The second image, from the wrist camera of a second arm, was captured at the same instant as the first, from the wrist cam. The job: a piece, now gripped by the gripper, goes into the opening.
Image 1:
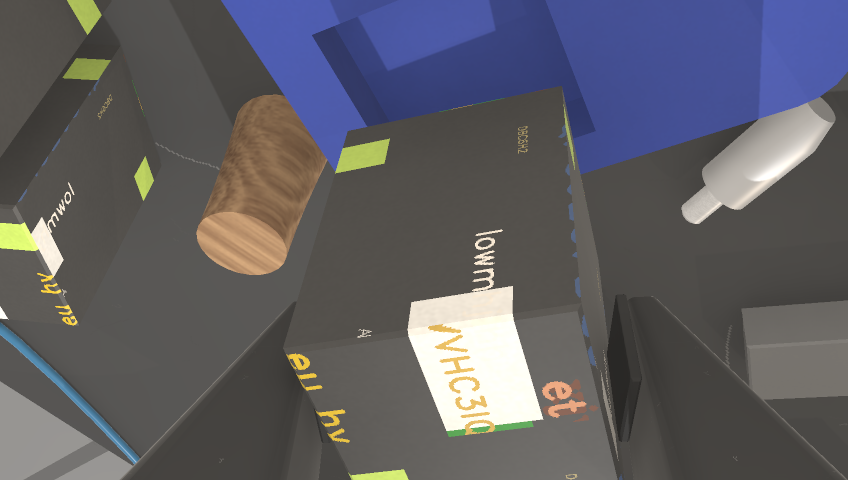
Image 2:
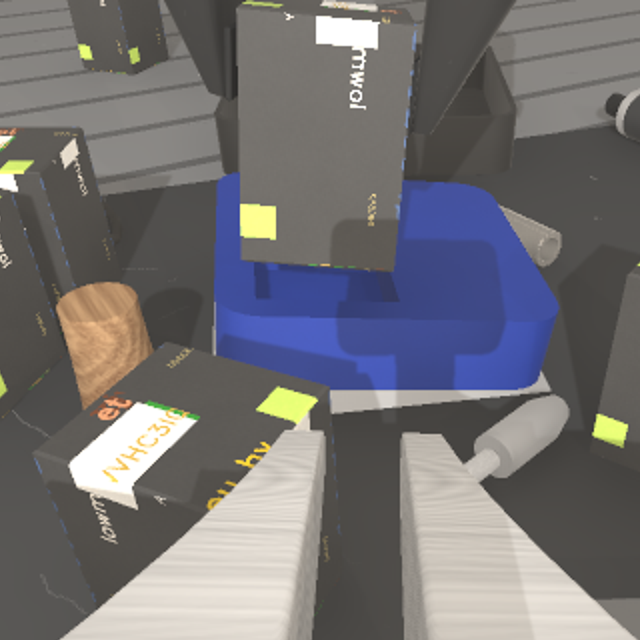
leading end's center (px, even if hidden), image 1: (478, 195)
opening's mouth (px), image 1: (459, 85)
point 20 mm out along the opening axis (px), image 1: (459, 159)
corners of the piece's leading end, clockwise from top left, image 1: (352, 131), (558, 88), (594, 255), (411, 285)
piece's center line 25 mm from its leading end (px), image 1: (472, 293)
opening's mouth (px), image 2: (322, 266)
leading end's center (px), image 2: (321, 242)
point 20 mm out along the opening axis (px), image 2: (327, 194)
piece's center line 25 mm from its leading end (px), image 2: (325, 135)
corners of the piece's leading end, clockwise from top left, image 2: (260, 216), (387, 226), (391, 272), (244, 261)
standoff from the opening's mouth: 0.013 m
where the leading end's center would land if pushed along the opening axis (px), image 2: (318, 290)
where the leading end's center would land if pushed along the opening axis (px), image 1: (476, 147)
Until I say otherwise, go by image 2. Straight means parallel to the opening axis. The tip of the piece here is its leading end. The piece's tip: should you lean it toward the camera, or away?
away
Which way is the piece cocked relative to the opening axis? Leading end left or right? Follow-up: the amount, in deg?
right, 1 degree
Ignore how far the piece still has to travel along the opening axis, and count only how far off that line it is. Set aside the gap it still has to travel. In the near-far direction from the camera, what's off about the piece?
It's too near the camera.
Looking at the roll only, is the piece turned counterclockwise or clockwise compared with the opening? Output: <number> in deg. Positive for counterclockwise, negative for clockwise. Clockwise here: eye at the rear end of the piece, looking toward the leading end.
-8
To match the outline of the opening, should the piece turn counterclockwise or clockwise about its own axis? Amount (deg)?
counterclockwise, 8 degrees
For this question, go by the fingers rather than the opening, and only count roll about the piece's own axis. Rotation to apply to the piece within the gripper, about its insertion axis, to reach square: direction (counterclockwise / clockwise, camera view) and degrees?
clockwise, 13°
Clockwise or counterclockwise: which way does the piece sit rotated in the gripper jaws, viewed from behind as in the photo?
Counterclockwise
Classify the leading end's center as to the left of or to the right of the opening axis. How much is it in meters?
left, 0.001 m
